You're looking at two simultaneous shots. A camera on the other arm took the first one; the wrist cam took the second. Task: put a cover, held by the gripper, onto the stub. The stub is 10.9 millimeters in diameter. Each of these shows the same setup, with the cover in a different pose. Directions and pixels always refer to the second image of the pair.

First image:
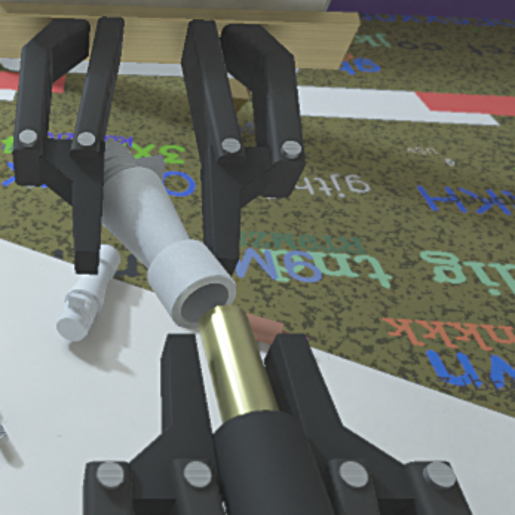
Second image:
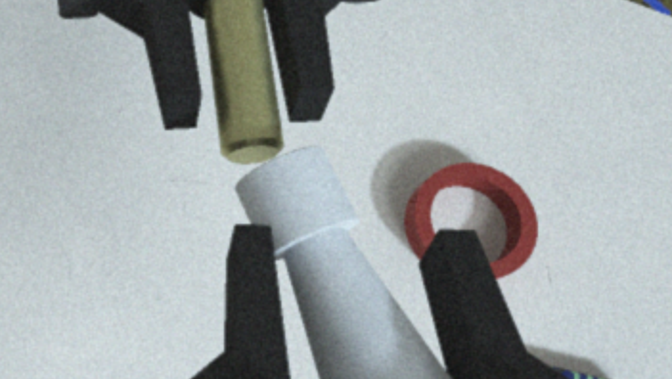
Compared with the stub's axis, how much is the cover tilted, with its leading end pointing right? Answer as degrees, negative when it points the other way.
-17

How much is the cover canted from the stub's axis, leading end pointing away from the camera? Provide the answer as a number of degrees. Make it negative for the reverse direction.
-4
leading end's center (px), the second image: x=278, y=168

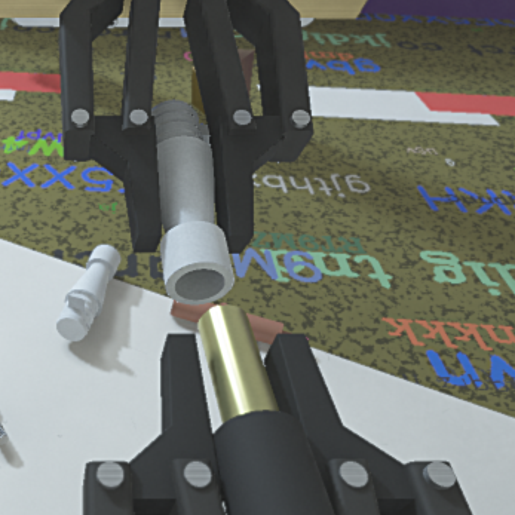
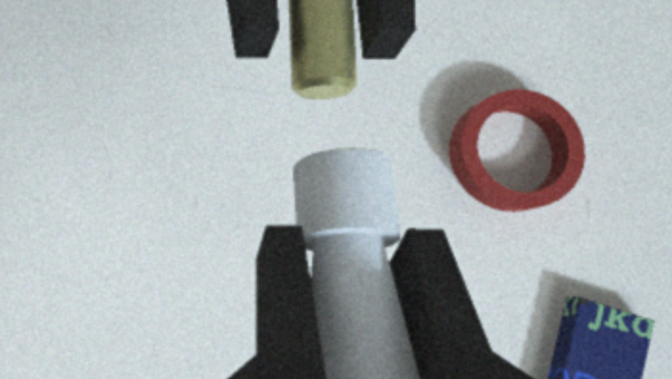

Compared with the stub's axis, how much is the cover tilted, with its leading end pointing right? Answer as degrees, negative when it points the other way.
-2

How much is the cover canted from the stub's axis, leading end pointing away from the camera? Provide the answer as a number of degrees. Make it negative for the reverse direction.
9
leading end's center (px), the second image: x=341, y=164
